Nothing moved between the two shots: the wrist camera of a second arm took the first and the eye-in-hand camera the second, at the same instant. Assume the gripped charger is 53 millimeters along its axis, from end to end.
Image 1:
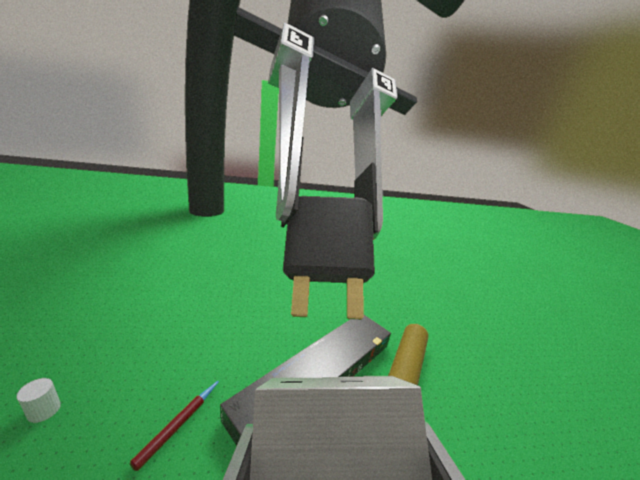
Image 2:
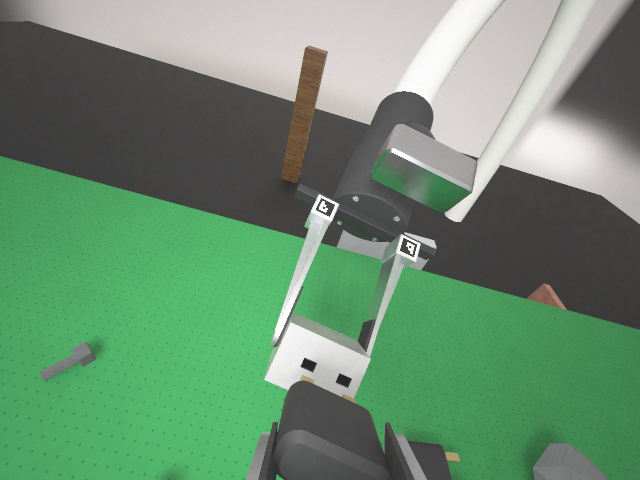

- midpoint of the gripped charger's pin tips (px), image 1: (327, 317)
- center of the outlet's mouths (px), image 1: (321, 381)
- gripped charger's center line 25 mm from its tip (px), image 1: (328, 258)
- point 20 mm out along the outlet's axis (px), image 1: (320, 324)
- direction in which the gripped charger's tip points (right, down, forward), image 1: [-0.04, 0.91, -0.42]
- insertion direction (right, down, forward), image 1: [0.01, 0.94, -0.35]
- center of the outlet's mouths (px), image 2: (326, 372)
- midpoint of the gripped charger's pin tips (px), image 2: (326, 390)
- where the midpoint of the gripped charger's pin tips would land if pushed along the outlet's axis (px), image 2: (322, 371)
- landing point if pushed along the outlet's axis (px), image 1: (328, 381)

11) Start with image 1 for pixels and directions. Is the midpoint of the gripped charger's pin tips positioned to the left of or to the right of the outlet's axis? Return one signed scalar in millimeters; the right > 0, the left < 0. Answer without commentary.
2

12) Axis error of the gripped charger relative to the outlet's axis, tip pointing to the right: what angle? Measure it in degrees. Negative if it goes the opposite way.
-3

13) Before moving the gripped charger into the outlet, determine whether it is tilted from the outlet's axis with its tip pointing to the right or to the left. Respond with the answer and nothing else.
left

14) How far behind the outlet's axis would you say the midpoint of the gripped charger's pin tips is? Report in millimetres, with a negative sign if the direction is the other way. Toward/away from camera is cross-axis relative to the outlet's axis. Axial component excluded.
0

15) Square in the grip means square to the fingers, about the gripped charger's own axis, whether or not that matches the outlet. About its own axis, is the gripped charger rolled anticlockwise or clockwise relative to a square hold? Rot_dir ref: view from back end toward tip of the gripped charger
clockwise

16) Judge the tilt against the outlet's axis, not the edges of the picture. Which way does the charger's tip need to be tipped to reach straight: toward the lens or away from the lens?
Away from the lens, by 4°.
